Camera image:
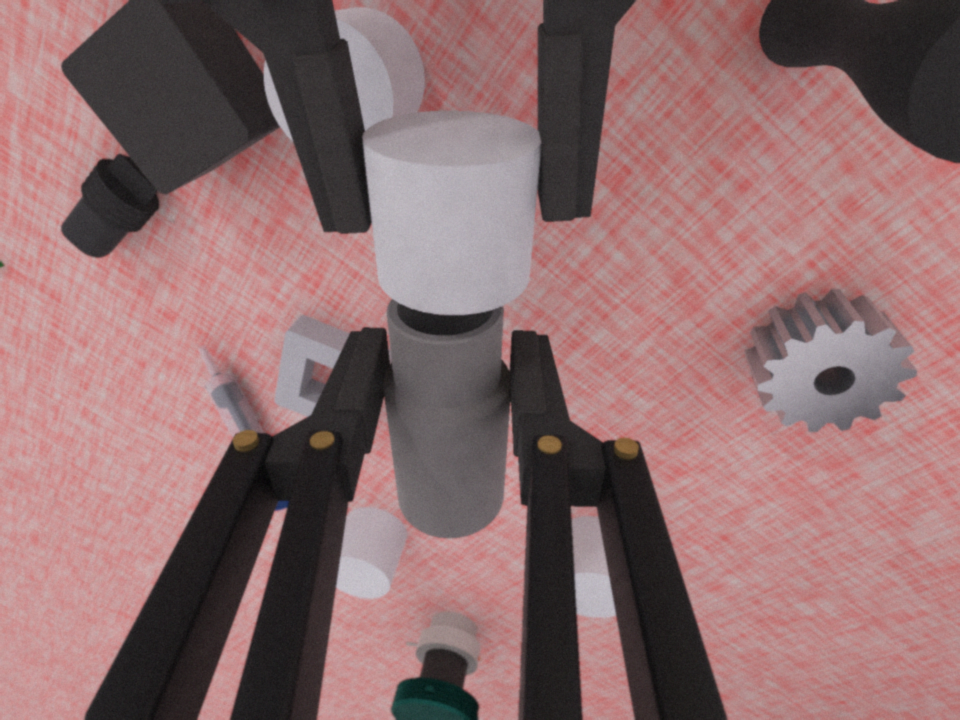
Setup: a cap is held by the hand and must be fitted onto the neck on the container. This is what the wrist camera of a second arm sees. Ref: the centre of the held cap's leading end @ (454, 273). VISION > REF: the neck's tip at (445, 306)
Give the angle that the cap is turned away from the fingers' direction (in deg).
5°

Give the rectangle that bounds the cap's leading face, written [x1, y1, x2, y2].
[378, 239, 529, 315]

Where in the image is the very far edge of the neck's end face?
(445, 277)

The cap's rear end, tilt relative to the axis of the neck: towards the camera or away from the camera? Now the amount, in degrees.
0°

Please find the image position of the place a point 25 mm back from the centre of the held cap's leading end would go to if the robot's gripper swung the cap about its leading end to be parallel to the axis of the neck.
(452, 161)

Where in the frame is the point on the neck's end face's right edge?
(501, 305)

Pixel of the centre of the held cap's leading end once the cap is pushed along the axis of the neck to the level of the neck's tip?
(454, 303)

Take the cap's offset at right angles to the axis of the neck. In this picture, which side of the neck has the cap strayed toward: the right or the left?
It has strayed toward the right.

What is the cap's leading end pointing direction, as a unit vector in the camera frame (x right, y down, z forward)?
[-0.02, 0.78, 0.63]

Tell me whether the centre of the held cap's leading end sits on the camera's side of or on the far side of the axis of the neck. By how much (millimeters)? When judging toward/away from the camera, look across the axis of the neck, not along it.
far side, 1.3 mm

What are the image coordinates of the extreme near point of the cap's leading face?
(455, 315)
